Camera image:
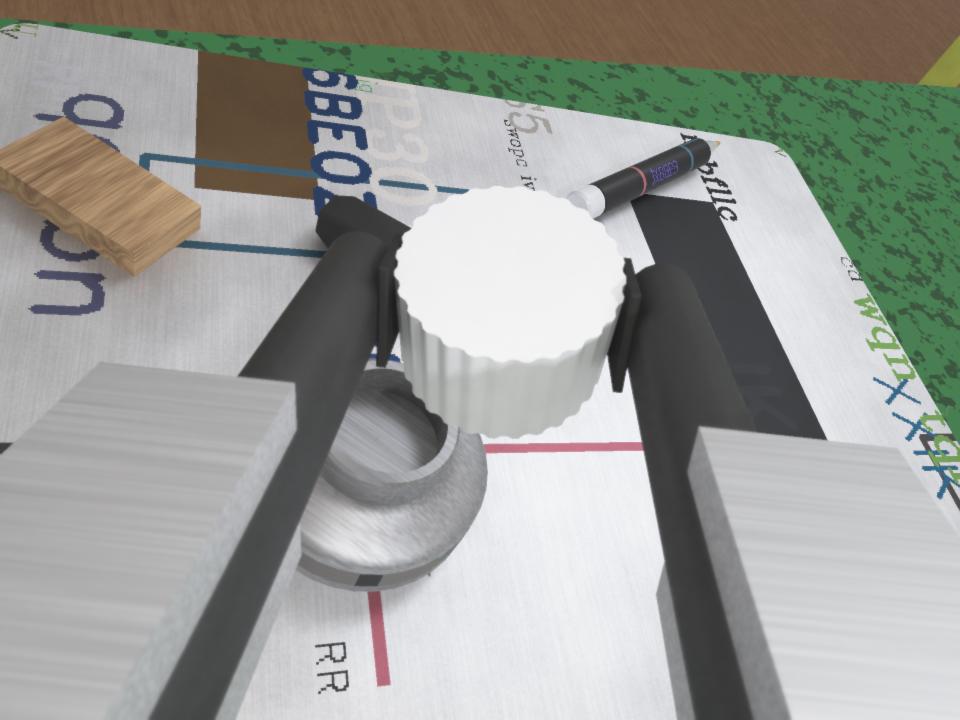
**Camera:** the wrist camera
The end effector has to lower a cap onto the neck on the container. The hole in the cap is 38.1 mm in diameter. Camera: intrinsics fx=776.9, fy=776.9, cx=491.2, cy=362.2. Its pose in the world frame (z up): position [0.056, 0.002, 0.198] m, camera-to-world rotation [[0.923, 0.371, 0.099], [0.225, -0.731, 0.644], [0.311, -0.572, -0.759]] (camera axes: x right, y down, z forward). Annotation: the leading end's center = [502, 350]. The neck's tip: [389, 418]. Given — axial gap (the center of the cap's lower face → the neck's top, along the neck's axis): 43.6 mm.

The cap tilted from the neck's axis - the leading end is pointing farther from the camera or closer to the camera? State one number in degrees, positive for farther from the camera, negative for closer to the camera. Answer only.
8
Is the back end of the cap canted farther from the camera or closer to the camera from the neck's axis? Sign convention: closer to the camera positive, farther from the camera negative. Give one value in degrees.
8
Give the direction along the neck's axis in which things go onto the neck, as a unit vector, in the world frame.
[0.00, 0.00, -1.00]
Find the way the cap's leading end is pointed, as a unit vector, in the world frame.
[0.24, 0.11, -0.96]
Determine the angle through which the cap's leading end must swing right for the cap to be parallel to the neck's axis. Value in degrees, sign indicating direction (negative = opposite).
-14
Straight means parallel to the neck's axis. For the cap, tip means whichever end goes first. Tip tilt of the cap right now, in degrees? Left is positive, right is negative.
-14°
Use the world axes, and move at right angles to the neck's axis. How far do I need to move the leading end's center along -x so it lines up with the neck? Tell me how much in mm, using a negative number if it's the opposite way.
16.2
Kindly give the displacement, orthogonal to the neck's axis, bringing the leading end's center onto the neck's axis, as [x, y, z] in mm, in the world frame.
[-16.2, 3.4, 0.0]
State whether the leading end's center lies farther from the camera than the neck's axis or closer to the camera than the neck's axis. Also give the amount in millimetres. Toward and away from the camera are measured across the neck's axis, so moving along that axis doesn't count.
closer, 2.1 mm
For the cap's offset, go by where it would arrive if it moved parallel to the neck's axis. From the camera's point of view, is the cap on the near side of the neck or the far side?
The near side.
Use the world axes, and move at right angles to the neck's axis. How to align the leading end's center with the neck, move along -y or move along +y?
+y
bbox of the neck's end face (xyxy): [317, 360, 457, 482]
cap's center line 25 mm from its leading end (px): [510, 271]
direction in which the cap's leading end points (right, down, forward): [-0.05, 0.56, 0.83]
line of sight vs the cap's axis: 35°
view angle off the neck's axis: 34°
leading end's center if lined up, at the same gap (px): [433, 309]
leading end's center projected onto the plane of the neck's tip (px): [445, 452]
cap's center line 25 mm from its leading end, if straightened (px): [545, 271]
